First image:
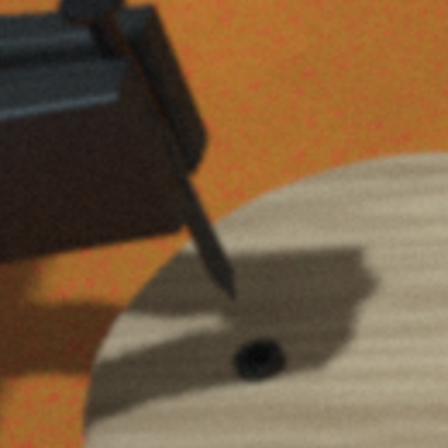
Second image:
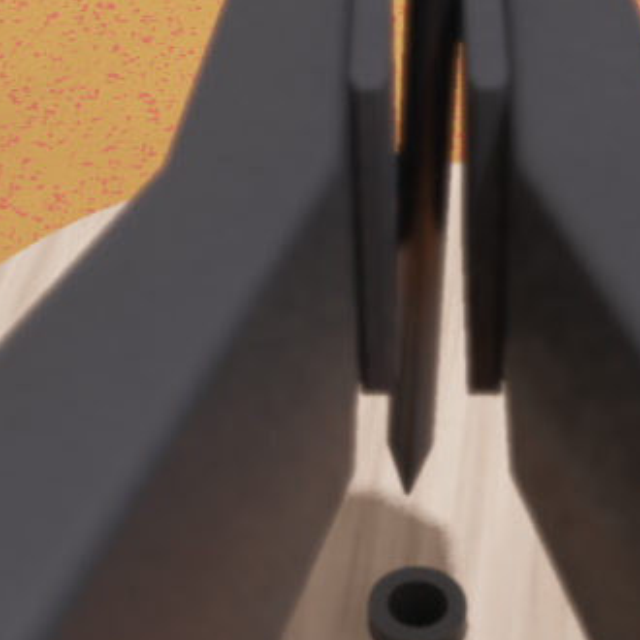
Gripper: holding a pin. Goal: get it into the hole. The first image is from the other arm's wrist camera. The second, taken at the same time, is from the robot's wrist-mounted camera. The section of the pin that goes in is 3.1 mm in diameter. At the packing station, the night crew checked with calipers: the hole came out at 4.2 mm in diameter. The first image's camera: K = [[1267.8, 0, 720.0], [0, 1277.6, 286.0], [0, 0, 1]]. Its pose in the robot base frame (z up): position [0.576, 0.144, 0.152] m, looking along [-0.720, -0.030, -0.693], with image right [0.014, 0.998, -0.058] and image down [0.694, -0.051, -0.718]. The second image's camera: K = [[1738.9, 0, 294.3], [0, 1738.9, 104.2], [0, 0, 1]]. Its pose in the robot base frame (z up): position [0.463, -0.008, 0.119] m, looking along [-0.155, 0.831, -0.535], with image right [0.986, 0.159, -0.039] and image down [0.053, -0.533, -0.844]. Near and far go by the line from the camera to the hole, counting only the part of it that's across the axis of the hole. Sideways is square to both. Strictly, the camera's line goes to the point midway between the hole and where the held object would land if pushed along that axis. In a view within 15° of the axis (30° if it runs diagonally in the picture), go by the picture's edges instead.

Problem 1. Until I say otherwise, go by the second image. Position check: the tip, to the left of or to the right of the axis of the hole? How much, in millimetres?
0.7 mm left
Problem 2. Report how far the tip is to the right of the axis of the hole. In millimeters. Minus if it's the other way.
-0.7
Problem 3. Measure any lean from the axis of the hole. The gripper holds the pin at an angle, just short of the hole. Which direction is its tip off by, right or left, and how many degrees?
Left, 2 degrees
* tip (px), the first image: (233, 298)
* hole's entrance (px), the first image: (257, 355)
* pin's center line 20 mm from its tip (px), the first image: (180, 186)
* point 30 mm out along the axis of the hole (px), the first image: (181, 188)
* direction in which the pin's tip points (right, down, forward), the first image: [0.05, 0.69, 0.72]
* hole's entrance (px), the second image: (417, 603)
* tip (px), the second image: (407, 493)
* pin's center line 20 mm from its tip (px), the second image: (420, 246)
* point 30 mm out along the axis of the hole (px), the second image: (417, 252)
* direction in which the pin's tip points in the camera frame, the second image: [0.00, 0.84, 0.54]
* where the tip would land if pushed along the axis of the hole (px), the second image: (407, 603)
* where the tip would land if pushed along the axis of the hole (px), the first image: (258, 352)
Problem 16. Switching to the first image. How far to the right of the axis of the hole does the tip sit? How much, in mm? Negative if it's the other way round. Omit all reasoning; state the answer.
0.3
